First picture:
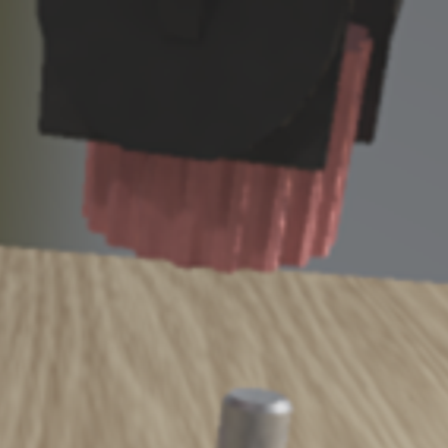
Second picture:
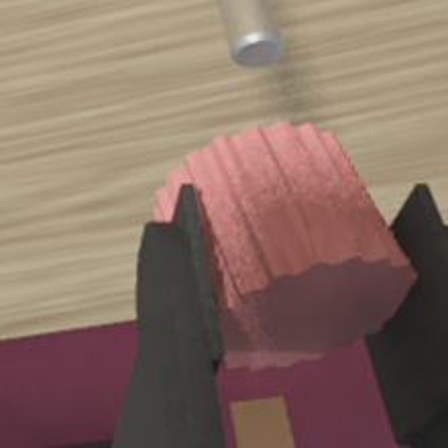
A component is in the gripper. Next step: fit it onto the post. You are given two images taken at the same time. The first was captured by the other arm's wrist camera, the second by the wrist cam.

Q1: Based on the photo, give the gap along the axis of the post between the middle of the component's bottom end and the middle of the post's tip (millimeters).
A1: 13.1

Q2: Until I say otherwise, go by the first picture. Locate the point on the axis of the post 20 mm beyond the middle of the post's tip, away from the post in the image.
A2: (293, 151)

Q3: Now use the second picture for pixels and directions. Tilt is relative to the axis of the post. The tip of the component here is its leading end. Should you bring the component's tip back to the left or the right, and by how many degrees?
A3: The right, 10.0°

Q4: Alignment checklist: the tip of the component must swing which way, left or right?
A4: right

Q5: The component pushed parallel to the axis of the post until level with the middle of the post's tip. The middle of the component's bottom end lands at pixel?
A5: (225, 91)

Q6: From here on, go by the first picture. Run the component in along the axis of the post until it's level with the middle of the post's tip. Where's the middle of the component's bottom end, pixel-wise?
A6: (190, 376)

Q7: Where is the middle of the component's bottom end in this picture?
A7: (208, 224)

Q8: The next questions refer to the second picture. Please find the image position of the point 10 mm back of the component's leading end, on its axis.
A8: (284, 264)

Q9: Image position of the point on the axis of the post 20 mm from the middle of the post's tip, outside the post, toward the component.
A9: (301, 205)

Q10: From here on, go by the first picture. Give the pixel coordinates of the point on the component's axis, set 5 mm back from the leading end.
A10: (216, 164)

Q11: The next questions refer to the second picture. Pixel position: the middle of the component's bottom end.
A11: (247, 183)

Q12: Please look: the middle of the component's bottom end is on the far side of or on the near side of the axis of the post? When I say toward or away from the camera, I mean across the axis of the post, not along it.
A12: Far side

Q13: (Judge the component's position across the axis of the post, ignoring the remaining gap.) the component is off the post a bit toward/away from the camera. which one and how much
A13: away, 5.7 mm

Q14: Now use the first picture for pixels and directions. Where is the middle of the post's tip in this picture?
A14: (258, 395)

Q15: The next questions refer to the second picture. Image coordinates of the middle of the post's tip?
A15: (258, 54)

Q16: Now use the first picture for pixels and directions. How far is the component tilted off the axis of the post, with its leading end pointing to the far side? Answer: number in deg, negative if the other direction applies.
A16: 10.0

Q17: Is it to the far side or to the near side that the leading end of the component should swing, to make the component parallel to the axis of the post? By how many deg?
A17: 10.0 deg to the near side

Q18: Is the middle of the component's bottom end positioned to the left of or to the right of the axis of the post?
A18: Left

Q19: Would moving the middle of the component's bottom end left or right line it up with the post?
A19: Right
